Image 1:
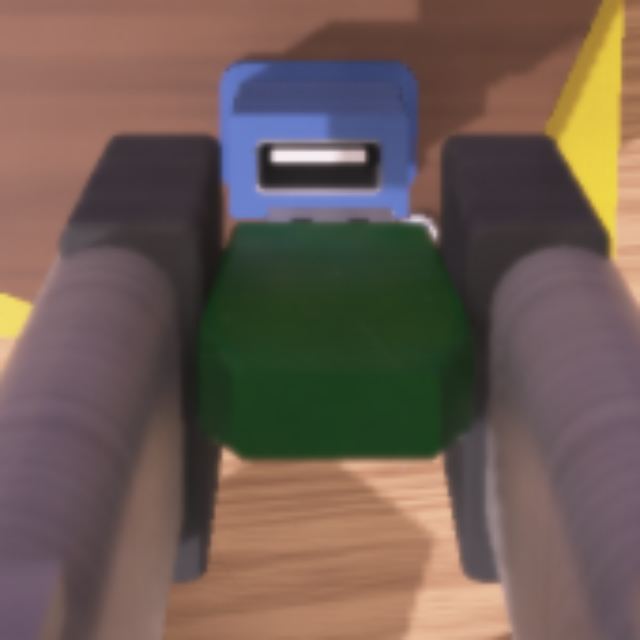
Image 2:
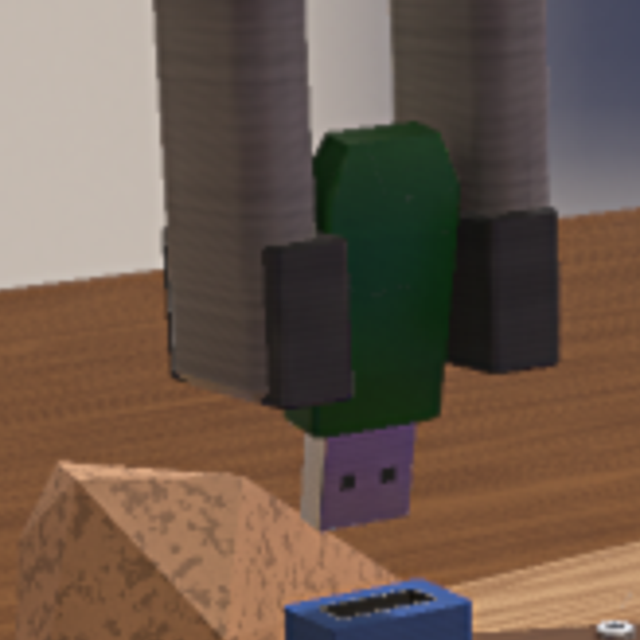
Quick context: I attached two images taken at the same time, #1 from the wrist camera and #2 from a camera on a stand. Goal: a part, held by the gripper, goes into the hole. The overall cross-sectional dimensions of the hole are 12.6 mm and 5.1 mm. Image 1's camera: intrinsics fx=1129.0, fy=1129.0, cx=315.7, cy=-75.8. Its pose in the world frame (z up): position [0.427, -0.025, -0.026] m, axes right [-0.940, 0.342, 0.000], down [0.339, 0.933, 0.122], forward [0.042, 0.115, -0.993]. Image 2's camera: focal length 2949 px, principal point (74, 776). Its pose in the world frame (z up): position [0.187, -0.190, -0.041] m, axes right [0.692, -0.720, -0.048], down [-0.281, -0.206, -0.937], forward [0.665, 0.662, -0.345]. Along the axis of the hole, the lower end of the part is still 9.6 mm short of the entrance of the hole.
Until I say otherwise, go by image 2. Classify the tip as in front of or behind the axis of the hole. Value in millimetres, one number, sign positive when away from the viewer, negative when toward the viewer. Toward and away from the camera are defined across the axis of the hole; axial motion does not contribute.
+2

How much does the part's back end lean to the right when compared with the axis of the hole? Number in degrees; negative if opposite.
+5

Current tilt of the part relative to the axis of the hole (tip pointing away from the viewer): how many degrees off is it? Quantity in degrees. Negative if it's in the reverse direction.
+8

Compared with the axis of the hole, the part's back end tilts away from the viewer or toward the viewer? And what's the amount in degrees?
8° toward

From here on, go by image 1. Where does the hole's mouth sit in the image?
(318, 166)

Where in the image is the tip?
(329, 230)

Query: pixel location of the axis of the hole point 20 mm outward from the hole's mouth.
(319, 243)

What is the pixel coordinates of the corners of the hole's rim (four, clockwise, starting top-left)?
(258, 142), (379, 142), (379, 190), (258, 190)

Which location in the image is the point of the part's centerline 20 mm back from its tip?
(332, 291)

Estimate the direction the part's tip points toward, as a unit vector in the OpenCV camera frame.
[0.00, 0.03, 1.00]

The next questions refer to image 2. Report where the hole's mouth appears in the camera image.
(377, 603)

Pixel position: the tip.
(354, 518)

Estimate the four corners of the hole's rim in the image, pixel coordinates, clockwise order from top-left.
(318, 607), (412, 589), (436, 599), (341, 618)

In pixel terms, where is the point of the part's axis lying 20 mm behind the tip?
(366, 351)

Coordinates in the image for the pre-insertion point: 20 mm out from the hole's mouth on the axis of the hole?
(375, 432)

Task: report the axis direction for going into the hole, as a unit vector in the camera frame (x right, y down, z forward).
[0.05, 0.94, 0.34]

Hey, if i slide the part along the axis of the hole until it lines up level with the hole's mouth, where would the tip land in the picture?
(355, 598)

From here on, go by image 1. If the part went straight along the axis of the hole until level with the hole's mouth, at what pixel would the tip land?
(328, 195)

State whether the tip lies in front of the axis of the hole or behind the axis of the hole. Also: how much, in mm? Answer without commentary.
3 mm behind
